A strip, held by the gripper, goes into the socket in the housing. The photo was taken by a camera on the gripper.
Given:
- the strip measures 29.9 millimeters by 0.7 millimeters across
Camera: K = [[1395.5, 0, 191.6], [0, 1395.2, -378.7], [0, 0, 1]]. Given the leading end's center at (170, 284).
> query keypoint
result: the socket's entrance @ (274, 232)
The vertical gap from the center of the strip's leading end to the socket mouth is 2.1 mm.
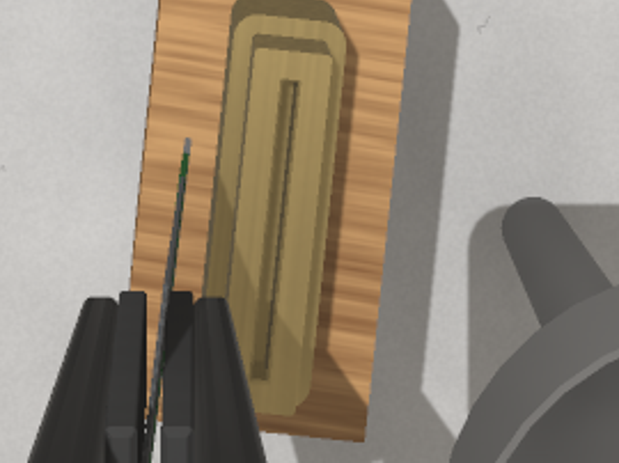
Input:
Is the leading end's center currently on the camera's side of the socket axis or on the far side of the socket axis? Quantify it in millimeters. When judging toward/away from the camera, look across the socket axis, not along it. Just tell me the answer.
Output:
Far side, 4 mm
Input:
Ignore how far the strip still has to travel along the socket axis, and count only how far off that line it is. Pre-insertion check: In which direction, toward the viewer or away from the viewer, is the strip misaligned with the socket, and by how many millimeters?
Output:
Away from the viewer, 4 mm
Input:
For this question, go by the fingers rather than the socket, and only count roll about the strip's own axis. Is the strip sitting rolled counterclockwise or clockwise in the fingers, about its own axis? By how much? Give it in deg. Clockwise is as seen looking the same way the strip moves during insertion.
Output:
Clockwise, 7 degrees
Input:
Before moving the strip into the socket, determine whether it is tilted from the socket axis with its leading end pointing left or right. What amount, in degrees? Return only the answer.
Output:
Right, 3 degrees
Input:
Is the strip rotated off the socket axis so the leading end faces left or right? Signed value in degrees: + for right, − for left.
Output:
+3
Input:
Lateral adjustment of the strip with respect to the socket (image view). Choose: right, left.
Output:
Right
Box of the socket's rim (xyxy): [251, 82, 298, 382]
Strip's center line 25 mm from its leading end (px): (149, 425)
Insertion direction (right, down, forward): [0.00, 0.00, 1.00]
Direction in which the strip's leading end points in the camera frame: [0.05, 0.01, 1.00]
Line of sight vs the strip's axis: 25 degrees
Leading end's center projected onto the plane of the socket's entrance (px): (170, 274)
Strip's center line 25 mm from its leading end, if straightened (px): (165, 427)
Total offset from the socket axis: 12 mm
